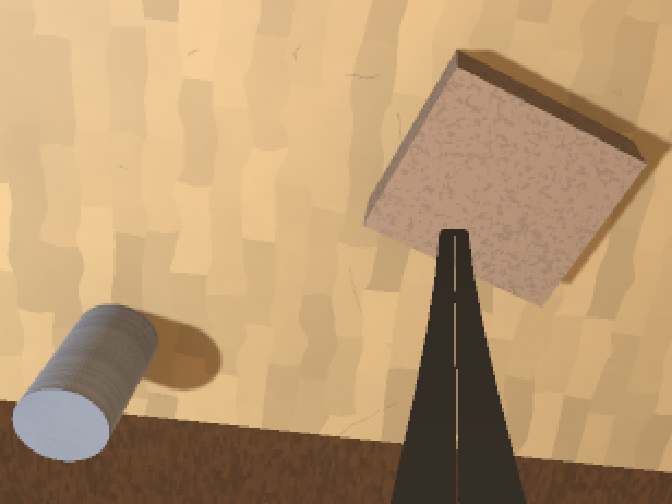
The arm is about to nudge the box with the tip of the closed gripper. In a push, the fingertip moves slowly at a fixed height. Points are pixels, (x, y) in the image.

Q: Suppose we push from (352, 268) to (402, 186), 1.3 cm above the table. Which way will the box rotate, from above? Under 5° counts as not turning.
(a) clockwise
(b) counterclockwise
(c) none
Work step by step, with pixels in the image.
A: In the image, it goes mostly up.
The center of mass is at (500, 182).
The push's line passes left of the center of mass.
Pushing up, left of the center of mass, turns it clockwise.
Answer: a
